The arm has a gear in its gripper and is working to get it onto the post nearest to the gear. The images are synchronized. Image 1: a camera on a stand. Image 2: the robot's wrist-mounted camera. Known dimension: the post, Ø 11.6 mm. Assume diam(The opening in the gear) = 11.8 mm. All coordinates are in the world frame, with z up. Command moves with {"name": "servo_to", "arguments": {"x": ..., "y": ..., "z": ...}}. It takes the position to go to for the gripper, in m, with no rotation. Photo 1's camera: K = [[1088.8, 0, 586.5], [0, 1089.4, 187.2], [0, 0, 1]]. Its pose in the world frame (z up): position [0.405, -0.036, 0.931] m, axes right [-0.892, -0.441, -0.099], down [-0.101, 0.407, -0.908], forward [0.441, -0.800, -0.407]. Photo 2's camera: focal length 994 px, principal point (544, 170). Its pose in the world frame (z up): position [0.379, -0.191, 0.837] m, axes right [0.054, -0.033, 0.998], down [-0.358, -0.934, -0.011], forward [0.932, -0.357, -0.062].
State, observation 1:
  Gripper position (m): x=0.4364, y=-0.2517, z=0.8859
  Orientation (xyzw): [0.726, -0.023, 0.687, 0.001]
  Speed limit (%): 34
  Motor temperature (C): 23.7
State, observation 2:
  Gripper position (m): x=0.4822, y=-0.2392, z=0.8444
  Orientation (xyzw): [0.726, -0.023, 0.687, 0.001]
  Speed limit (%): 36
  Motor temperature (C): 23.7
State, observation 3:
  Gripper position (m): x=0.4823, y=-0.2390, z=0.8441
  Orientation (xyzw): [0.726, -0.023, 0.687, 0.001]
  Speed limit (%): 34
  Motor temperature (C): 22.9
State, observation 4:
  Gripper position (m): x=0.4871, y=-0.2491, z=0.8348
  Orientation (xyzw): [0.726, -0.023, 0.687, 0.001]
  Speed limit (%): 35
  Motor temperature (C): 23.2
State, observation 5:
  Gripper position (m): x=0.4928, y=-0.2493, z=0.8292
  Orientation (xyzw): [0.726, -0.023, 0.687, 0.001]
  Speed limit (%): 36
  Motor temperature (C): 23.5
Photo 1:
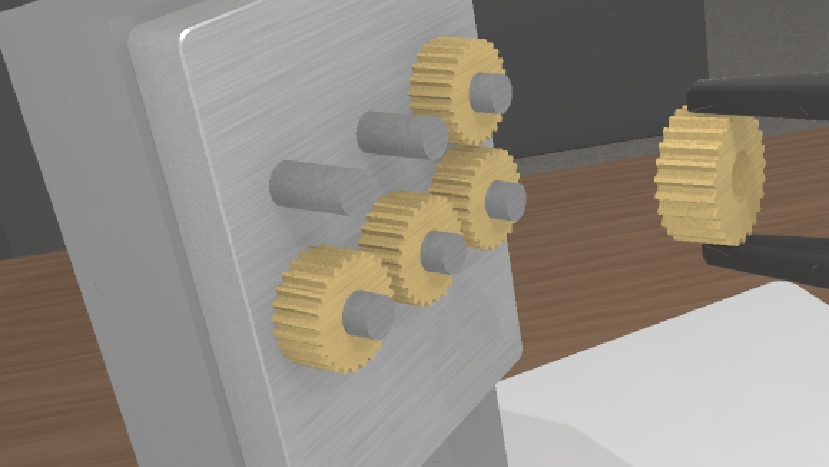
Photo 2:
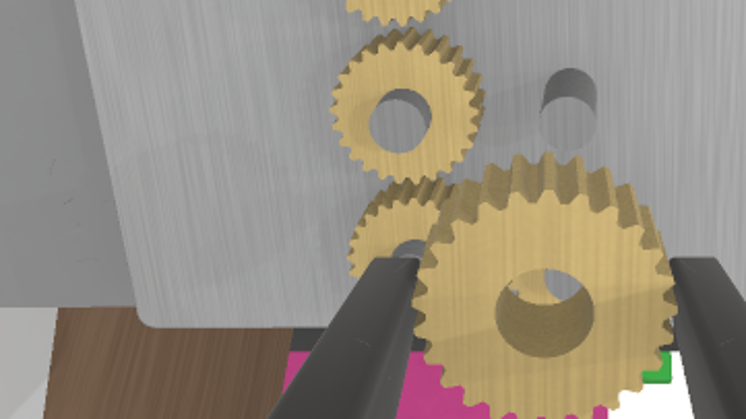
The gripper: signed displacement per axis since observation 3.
x=0.0105, y=-0.0103, z=-0.0149
